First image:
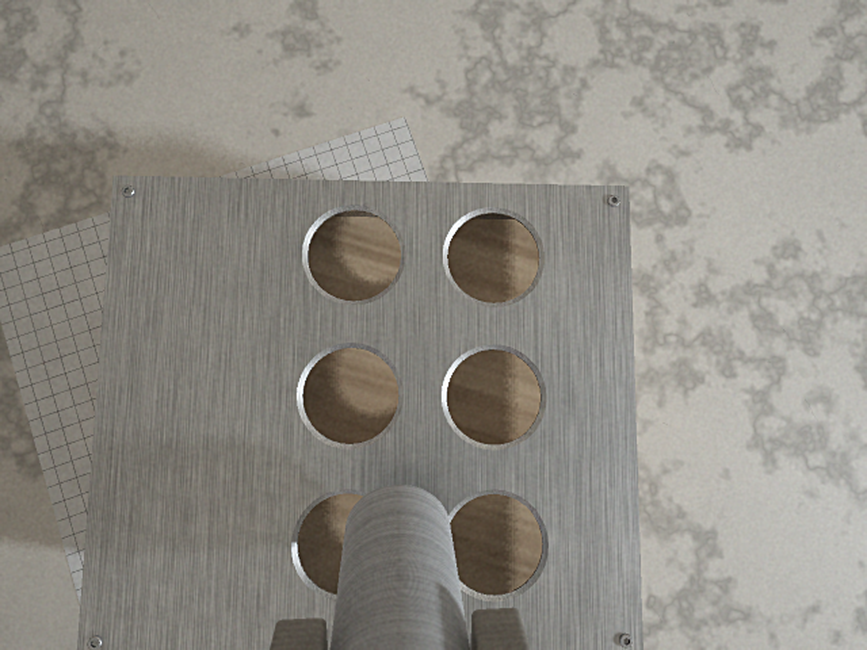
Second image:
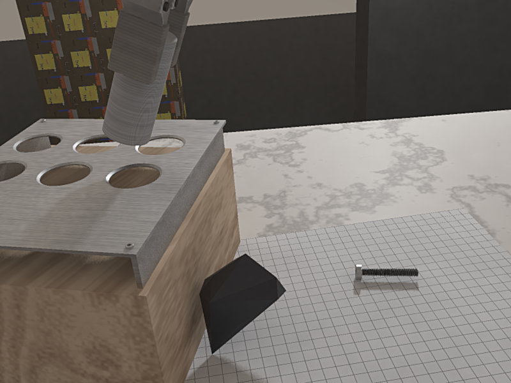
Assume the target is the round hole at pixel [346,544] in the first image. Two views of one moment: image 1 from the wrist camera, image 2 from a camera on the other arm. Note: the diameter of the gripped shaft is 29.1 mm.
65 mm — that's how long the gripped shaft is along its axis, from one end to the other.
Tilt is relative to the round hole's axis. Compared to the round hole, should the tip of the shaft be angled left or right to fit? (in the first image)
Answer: Right.
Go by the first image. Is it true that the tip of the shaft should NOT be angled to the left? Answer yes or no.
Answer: yes
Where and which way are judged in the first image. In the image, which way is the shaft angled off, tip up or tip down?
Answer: Tip up
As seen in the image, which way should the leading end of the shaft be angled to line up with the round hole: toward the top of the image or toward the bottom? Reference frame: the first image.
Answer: bottom
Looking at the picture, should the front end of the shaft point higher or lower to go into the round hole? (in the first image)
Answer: lower
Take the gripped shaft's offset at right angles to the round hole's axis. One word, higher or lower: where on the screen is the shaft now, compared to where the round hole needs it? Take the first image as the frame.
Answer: higher
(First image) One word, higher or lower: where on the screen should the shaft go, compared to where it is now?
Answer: lower
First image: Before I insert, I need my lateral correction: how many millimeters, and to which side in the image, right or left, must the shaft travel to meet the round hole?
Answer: 16.5 mm, left
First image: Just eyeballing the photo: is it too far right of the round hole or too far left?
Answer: It's too far right.
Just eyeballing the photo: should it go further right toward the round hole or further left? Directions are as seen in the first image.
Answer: It should go further left.
